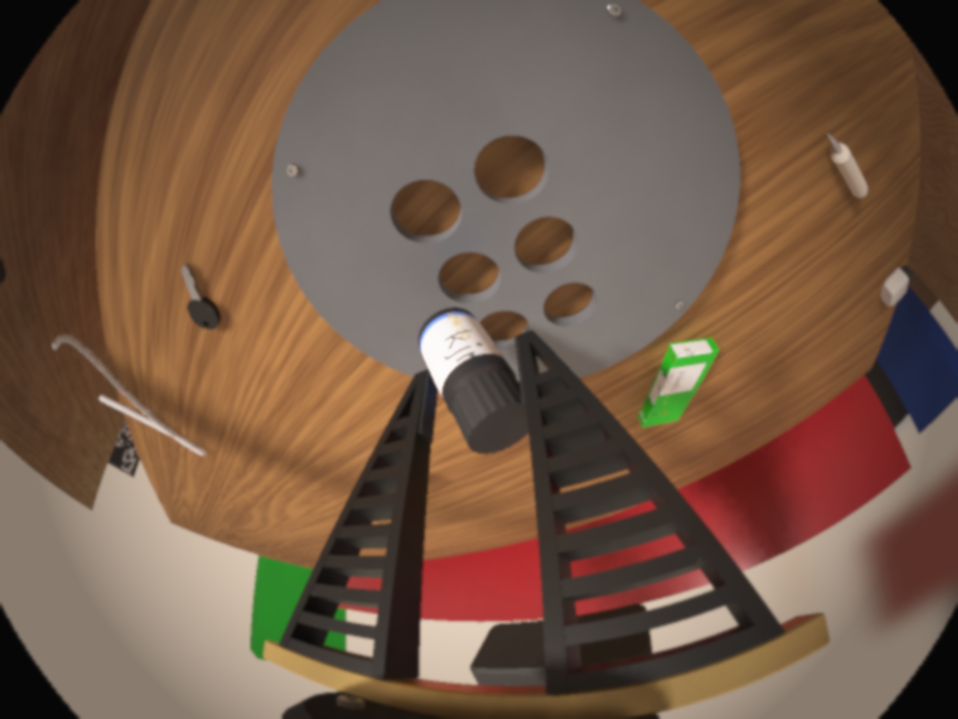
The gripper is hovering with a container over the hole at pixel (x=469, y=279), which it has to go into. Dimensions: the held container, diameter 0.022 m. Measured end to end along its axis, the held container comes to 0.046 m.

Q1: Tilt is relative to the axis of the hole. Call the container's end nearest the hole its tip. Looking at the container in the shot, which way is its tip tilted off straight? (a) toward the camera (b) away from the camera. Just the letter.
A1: b
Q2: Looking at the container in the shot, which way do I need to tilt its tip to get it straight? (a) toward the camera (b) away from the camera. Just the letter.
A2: a
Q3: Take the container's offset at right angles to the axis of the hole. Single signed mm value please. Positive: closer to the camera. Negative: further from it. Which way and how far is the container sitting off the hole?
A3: -12.0
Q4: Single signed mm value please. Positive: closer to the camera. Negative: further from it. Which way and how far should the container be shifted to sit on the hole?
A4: 12.0
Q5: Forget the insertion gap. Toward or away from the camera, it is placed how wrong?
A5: Too far away from the camera
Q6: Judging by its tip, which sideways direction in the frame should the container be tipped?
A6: Right
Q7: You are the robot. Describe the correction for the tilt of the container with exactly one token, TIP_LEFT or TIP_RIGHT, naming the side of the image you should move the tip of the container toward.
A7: TIP_RIGHT
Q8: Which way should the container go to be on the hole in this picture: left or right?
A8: right
